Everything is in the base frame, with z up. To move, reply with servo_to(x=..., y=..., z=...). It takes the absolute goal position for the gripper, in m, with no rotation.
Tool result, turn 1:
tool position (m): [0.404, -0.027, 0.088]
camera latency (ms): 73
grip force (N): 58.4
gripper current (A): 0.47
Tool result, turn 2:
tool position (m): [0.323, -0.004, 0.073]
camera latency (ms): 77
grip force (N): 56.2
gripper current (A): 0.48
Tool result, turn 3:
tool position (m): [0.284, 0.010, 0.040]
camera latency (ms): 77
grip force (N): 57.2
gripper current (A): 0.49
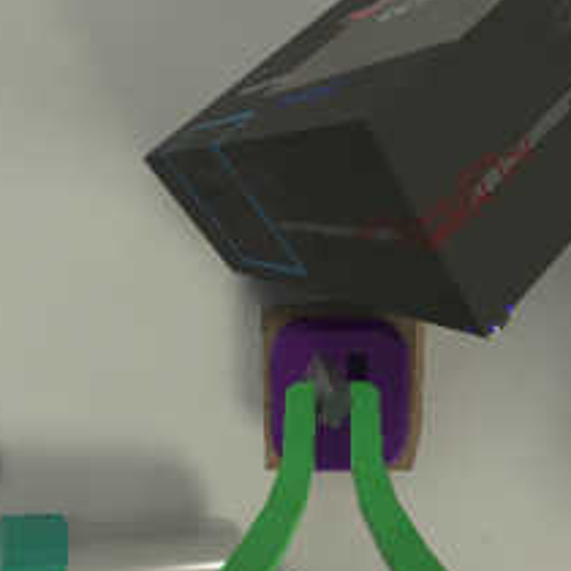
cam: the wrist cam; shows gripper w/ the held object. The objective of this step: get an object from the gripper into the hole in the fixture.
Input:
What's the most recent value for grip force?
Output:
57.2 N
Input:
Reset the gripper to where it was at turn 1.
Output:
servo_to(x=0.404, y=-0.027, z=0.088)
